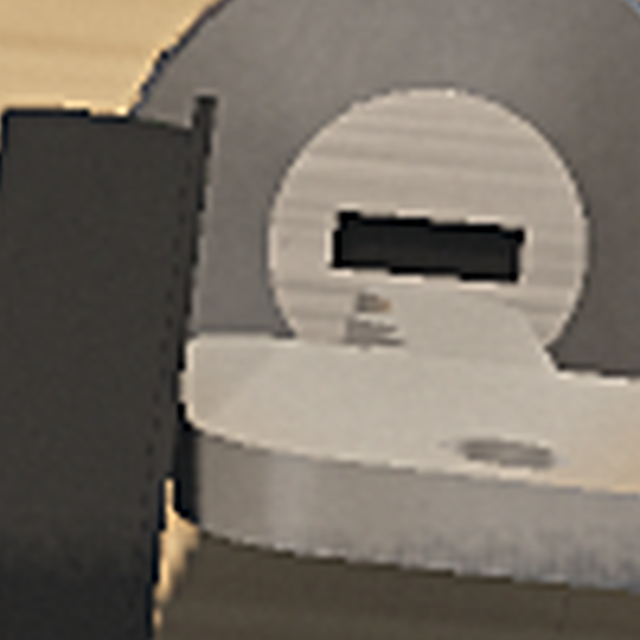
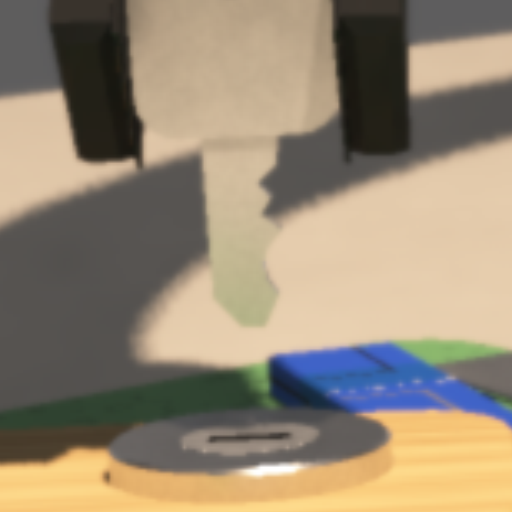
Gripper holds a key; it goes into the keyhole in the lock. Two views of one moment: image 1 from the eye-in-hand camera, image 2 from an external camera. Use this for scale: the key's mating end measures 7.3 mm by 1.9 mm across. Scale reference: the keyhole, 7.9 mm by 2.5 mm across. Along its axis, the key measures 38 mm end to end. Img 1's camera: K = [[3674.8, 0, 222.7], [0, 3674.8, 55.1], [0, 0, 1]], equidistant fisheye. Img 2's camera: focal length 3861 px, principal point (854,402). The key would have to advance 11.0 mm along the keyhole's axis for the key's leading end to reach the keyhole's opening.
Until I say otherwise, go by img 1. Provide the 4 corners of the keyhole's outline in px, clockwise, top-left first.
(336,210), (525,227), (518,285), (330,268)
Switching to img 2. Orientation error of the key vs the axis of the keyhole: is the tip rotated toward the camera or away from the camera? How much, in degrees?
away, 1°
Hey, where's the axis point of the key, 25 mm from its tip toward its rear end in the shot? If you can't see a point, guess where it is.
(235,68)
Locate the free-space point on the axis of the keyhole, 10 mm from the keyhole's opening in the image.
(244,337)
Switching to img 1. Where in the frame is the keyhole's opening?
(427,247)
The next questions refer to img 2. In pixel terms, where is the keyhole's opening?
(250,437)
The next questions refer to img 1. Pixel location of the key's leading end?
(416,308)
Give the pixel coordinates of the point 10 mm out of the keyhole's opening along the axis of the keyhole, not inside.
(442,290)
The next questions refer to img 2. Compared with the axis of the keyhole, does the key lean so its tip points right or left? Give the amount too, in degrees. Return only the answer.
right, 1°
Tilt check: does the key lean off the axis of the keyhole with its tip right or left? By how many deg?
right, 1°
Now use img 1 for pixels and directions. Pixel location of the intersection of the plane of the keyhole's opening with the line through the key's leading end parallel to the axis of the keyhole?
(402,260)
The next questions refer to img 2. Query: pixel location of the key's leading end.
(254,325)
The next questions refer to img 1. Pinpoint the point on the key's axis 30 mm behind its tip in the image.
(486,471)
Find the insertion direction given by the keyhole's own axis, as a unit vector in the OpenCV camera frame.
[0.00, -0.11, 0.99]
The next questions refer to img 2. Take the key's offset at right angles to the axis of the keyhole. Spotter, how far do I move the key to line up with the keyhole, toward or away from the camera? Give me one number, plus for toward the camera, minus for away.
+0.6 mm
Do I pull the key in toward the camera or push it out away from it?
Pull it in toward the camera, 0.6 mm.
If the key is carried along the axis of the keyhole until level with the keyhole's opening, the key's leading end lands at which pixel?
(260,435)
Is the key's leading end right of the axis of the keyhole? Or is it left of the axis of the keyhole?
right
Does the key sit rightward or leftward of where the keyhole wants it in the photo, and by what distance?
Rightward, 1.0 mm
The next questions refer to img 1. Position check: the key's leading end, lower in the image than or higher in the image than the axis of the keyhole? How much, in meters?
lower, 0.0005 m
